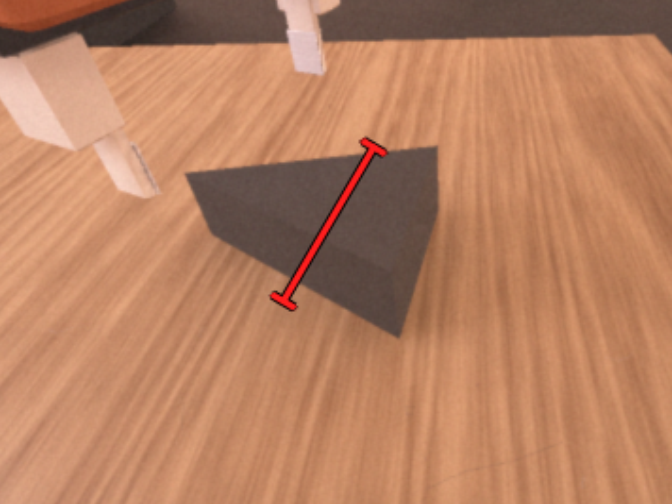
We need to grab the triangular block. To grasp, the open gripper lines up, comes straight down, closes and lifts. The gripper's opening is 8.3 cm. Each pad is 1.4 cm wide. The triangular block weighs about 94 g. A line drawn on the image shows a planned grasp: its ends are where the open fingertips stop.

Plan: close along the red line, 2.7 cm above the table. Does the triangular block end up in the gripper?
Yes
